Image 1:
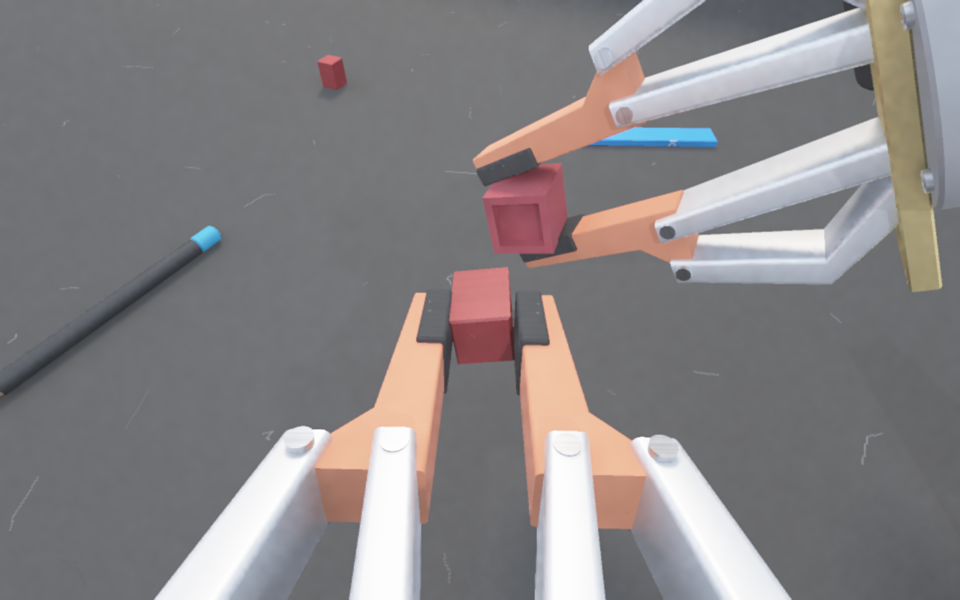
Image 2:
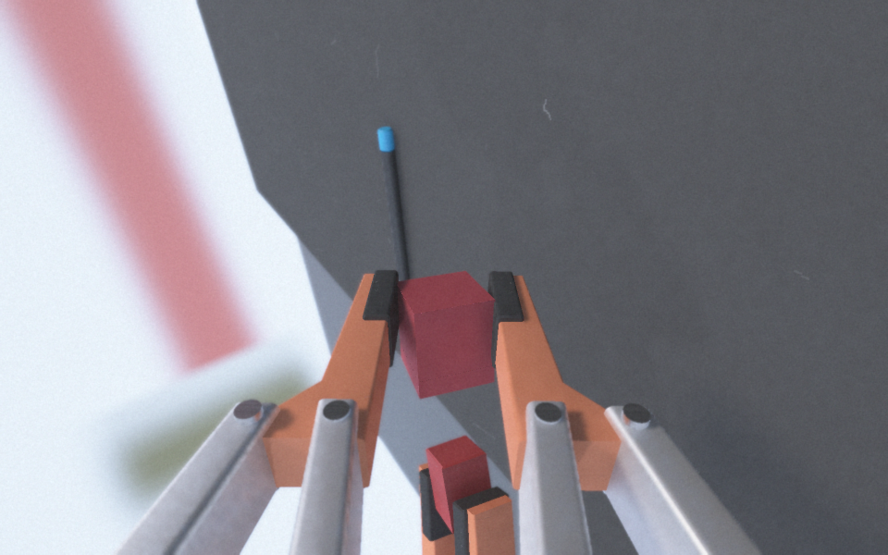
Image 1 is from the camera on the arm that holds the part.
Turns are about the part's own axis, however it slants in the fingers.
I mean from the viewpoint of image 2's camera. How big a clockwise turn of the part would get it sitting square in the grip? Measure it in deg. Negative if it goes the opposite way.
-7

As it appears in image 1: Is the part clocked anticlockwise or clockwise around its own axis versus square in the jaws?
Anticlockwise

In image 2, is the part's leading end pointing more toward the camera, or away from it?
Toward

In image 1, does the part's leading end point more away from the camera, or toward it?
Away
